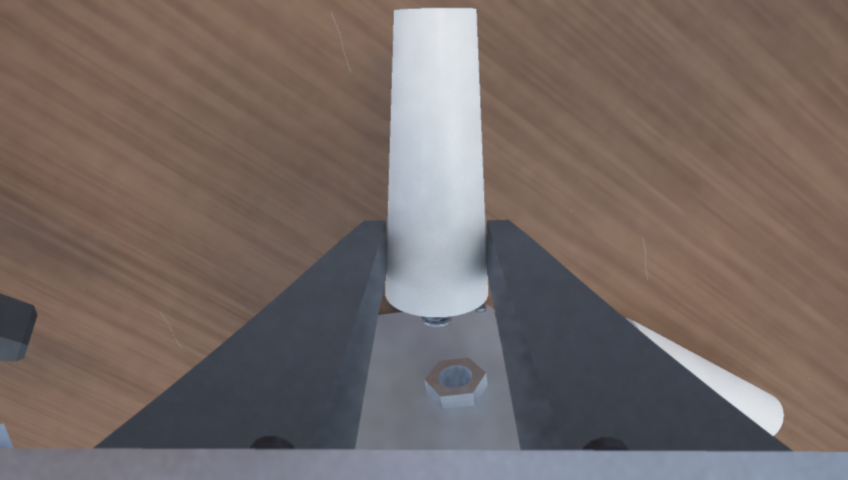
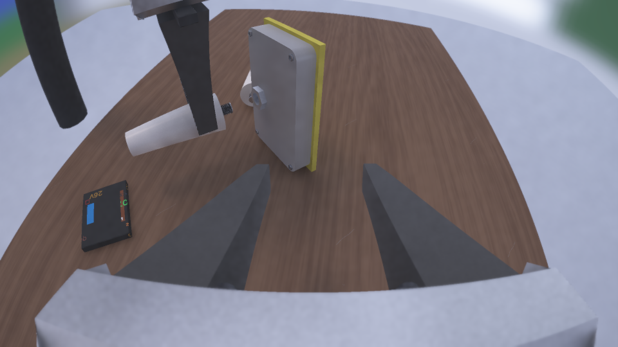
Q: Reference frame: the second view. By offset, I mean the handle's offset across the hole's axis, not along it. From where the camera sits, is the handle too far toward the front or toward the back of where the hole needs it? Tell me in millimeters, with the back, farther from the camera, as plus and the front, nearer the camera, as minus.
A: -3.7 mm
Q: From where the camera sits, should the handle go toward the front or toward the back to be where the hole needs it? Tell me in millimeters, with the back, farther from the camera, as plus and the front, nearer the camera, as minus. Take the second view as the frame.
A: +3.7 mm
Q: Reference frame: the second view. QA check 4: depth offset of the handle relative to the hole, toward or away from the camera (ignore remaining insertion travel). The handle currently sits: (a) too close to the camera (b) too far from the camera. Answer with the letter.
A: a
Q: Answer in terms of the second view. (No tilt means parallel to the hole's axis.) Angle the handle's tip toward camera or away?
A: away
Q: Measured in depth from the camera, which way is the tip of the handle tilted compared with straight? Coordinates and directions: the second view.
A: Toward the camera
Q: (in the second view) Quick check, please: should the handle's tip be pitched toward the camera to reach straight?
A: No
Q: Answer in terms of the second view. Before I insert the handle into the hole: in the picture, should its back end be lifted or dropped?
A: Dropped
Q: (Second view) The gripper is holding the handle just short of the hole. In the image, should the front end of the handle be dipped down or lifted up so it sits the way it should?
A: up
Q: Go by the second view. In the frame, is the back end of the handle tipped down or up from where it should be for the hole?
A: up
